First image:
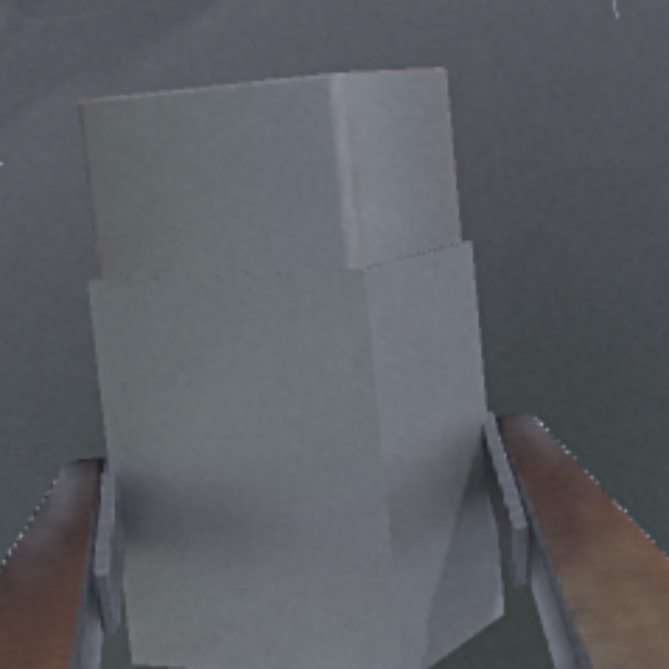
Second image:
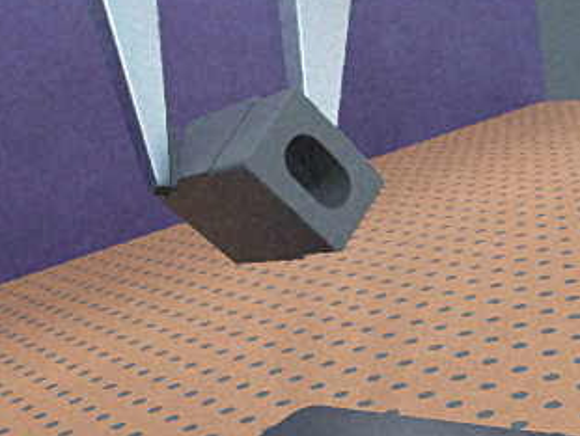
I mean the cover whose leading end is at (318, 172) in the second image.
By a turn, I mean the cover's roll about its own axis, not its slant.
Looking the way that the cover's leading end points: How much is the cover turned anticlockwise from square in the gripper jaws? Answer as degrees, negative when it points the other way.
+32
